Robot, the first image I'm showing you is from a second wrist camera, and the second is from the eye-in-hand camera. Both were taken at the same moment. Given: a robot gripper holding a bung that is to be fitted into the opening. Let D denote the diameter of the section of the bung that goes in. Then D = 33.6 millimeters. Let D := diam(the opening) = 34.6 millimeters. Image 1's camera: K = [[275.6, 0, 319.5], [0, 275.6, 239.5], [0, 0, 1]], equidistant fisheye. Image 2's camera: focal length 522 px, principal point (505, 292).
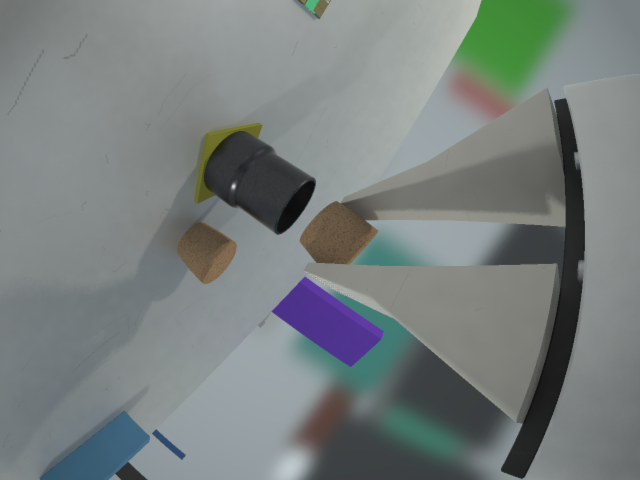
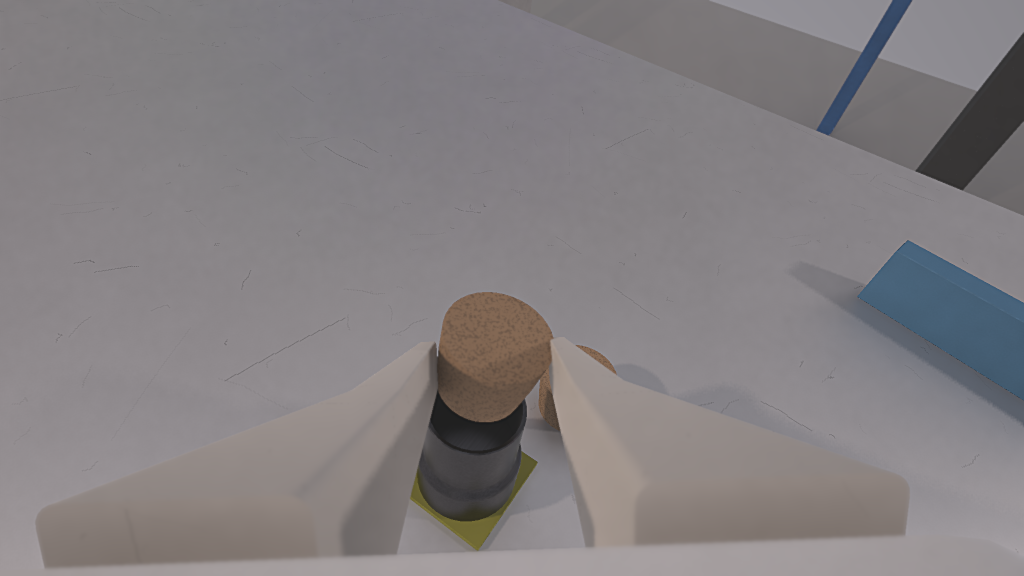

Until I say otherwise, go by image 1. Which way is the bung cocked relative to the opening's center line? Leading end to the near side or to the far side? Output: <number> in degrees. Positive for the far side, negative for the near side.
+3
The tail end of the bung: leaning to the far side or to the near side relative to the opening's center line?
near side
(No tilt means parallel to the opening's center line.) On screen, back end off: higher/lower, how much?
Lower, 8°
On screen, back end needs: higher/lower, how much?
Higher, 8°
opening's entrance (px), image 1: (296, 207)
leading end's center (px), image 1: (319, 222)
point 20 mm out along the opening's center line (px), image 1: (326, 227)
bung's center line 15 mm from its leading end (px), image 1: (339, 241)
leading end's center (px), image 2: (479, 382)
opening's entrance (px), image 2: (476, 406)
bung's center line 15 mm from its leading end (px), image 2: (490, 356)
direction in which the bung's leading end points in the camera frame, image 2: [-0.27, 0.68, 0.69]
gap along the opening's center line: 15.5 mm
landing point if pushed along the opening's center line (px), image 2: (476, 407)
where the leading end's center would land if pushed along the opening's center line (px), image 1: (296, 206)
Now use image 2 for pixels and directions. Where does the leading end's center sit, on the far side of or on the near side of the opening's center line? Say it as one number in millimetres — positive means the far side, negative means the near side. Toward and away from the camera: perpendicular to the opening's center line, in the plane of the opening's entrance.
-0.4
